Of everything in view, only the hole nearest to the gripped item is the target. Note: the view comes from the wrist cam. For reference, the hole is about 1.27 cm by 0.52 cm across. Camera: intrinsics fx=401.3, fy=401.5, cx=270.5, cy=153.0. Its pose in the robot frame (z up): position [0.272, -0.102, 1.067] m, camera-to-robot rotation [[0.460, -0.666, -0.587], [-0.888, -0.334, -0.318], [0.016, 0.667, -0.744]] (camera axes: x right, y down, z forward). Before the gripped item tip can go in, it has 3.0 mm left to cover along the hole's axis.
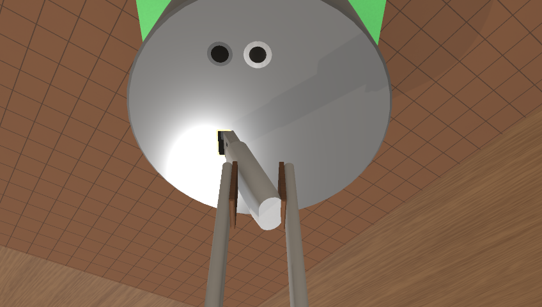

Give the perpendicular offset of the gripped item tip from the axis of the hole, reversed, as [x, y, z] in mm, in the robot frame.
[-2.6, 1.3, 0.2]

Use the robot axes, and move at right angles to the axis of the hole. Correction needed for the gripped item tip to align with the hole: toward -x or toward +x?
-x

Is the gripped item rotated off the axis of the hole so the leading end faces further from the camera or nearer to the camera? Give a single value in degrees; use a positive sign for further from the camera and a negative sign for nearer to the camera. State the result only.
10

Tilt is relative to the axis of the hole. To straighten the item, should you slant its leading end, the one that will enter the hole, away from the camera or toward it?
toward

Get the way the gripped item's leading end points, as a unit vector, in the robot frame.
[-0.34, 0.20, -0.92]

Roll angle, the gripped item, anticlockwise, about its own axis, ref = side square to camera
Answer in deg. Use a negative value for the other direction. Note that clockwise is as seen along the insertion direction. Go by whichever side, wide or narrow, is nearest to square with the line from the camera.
-24

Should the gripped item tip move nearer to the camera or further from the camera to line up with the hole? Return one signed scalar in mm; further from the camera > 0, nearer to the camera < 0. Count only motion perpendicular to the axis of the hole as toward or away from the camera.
2.1

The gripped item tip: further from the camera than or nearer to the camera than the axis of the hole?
nearer

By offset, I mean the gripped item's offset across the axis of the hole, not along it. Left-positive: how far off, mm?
-2.0 mm

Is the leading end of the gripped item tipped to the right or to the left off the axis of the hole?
left

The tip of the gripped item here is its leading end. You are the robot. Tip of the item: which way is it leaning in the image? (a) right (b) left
b
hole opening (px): [224, 142]
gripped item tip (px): [228, 143]
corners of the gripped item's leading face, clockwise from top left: [223, 131], [233, 130], [234, 154], [224, 156]
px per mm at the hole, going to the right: 2.3
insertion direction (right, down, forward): [-0.02, -0.59, 0.81]
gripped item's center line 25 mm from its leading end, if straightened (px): [224, 181]
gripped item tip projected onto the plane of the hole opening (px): [229, 139]
